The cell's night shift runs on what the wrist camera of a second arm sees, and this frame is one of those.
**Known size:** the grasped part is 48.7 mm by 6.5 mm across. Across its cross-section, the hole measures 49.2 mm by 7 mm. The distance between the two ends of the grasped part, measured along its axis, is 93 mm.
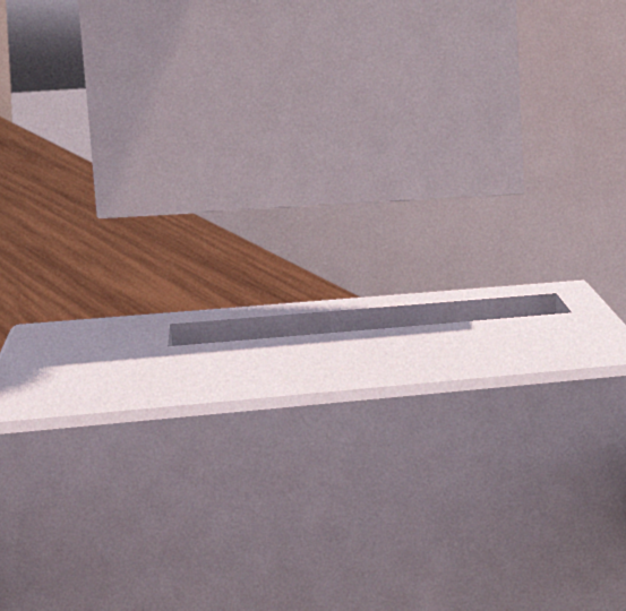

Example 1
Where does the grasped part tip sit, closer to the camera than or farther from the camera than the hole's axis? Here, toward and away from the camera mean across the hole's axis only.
closer
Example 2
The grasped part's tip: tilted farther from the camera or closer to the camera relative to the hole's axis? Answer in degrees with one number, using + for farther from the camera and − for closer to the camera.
-15
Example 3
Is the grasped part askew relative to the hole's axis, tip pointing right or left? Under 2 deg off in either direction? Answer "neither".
neither
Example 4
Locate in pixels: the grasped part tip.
(315, 206)
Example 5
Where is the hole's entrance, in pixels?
(372, 318)
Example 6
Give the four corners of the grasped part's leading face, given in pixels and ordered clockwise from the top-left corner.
(97, 218), (104, 217), (510, 194), (524, 194)
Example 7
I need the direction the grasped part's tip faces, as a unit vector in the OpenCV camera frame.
[0.05, 0.99, 0.11]
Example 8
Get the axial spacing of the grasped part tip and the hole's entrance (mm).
15.0
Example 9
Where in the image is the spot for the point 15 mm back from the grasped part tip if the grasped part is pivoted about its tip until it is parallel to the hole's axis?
(308, 77)
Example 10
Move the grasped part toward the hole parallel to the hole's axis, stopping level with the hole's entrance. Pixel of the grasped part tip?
(322, 323)
